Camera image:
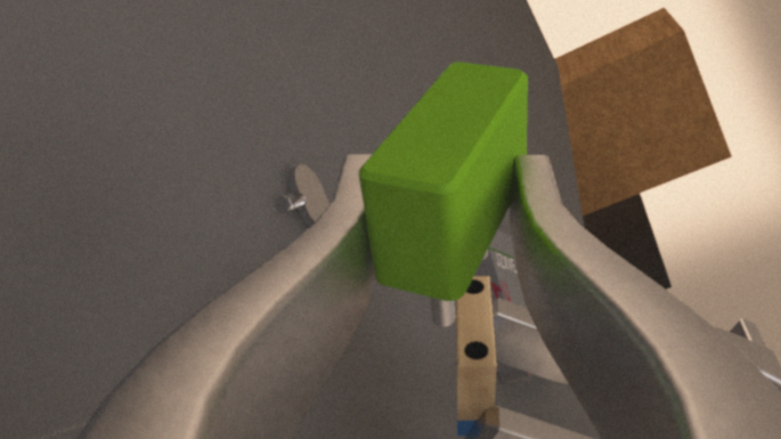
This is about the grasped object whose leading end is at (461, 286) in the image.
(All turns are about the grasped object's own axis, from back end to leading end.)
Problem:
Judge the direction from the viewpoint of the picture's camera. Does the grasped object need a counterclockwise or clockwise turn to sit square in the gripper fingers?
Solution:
Counterclockwise
